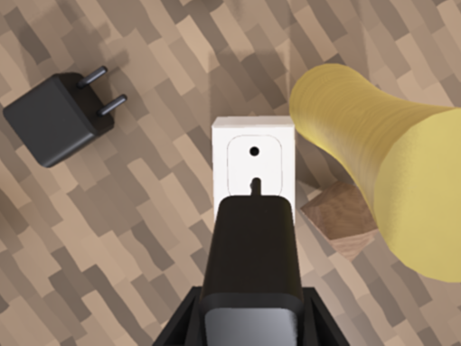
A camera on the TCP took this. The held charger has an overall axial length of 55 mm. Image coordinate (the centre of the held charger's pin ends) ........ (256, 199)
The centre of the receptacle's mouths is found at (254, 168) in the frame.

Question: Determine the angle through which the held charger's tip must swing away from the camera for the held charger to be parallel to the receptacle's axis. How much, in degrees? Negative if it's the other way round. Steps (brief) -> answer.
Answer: If it were straight, the held charger would be seen about 27° from end-on
It's seen about 42° from end-on
Its tail end leans 42 - 27 = 15° farther from the camera, so its tip points closer to the camera
Final answer: 15

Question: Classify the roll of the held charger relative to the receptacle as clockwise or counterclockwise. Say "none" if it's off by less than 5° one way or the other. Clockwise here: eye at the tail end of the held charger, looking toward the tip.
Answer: none

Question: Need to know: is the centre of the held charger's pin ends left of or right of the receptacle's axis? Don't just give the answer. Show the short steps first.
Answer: Tip at (256, 199), receptacle at (254, 168)
Gap along the axis ≈ 32.1 mm
Pushed straight in, it lands at (256, 169)
Its miss has a component of 2.2 px right
Scale that way ≈ 1.86 px/mm
Offset = 2.2 / 1.86 = 1.2 mm
Final answer: right
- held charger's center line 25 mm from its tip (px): (255, 251)
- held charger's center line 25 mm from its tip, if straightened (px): (257, 235)
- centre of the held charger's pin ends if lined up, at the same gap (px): (254, 198)
